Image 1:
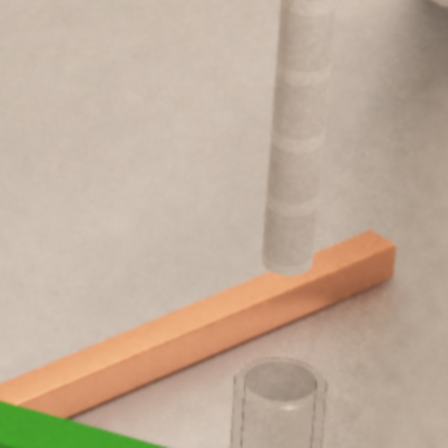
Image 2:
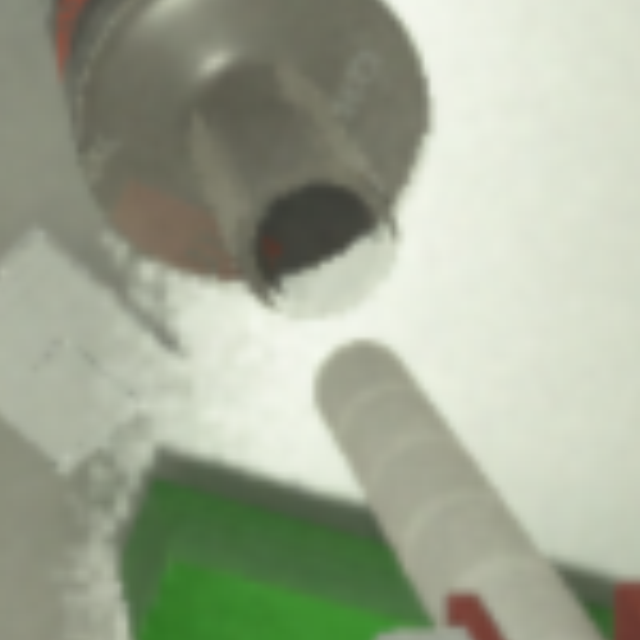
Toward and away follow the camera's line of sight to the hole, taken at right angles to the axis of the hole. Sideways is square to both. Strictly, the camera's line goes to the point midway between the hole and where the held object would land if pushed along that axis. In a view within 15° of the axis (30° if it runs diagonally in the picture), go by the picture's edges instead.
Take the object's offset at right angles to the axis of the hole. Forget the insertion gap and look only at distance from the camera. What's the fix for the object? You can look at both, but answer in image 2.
Move it toward the camera.
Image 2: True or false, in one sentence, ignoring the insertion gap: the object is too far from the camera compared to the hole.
True, it is too far from the camera.
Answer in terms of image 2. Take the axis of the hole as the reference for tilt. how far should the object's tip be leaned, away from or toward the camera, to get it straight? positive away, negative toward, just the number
-7°
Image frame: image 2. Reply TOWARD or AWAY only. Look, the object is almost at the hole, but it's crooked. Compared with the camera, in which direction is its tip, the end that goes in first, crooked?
AWAY
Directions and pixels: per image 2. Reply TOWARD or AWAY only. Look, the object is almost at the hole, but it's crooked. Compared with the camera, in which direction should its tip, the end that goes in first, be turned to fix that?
TOWARD
